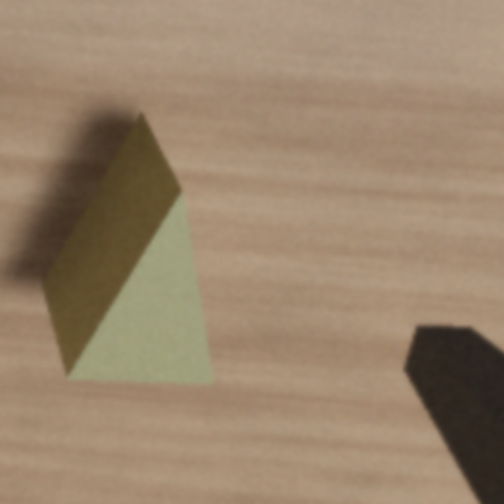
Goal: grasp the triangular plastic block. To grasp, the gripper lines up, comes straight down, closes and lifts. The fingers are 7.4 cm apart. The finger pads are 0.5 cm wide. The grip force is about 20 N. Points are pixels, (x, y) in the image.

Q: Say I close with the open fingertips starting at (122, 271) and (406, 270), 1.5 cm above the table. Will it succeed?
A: No
